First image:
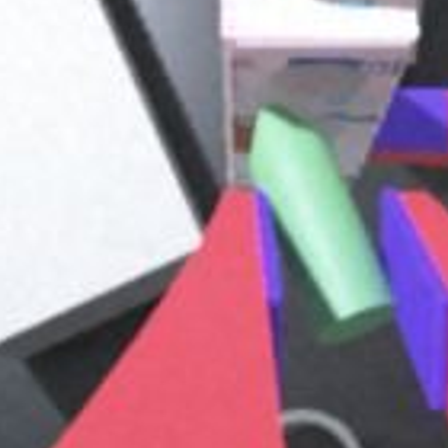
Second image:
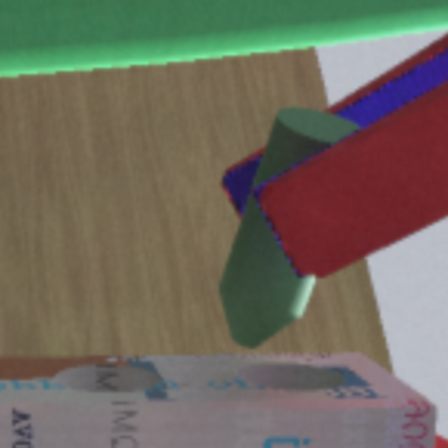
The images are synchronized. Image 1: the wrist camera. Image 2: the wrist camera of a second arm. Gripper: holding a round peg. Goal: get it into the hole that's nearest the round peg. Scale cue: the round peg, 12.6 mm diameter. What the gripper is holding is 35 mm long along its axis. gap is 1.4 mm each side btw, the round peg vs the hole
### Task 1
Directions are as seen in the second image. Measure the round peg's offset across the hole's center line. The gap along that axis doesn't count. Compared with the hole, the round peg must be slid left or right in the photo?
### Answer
Right
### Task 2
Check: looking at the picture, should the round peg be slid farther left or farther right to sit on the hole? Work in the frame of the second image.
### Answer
Farther right
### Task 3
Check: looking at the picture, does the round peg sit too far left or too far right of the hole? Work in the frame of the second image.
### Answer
Too far left
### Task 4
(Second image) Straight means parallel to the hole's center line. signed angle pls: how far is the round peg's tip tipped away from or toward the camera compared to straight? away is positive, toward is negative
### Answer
+17°
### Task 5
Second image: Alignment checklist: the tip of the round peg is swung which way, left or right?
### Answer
left
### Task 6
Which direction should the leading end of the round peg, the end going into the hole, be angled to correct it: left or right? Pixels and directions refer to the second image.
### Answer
right
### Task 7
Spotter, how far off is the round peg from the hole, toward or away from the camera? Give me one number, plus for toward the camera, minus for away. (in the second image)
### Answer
-5.5 mm
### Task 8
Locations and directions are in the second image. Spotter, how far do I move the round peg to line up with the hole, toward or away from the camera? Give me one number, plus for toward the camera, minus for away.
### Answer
+5.5 mm
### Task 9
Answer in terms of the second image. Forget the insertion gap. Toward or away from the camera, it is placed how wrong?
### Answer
Too far away from the camera
